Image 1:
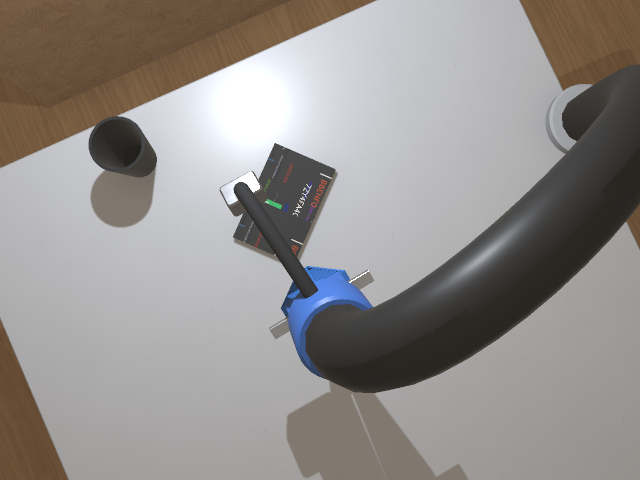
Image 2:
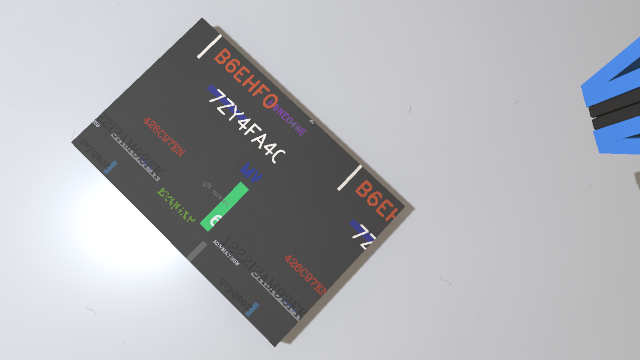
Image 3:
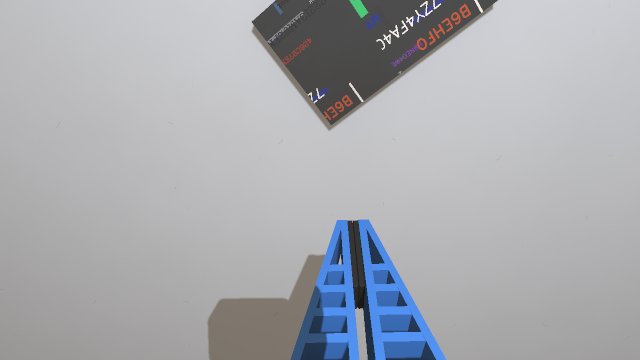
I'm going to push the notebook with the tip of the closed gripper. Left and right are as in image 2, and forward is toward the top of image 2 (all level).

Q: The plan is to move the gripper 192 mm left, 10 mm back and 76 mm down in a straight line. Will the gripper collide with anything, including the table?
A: No
